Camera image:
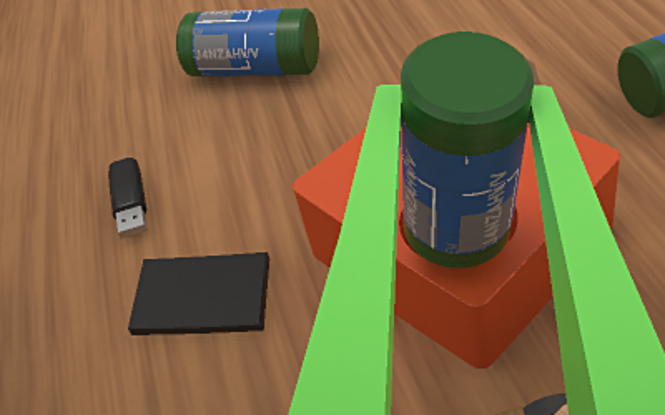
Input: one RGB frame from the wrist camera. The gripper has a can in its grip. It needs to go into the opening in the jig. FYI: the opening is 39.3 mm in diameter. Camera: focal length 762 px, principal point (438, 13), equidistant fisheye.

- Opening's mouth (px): (458, 218)
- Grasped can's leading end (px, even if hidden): (456, 226)
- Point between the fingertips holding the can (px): (464, 90)
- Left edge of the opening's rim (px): (399, 224)
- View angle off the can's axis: 35.1°
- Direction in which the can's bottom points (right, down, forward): [-0.02, 0.78, 0.63]
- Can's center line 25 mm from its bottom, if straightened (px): (451, 171)
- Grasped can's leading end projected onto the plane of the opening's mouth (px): (458, 241)
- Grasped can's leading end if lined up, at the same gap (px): (456, 204)
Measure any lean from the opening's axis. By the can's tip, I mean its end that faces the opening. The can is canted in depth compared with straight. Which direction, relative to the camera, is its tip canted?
Away from the camera
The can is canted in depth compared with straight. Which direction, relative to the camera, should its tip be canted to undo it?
Toward the camera
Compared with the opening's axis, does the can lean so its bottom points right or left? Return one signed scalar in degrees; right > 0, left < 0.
-5.7
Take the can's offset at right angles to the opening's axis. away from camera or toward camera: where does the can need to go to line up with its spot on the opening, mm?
away from camera, 9.6 mm
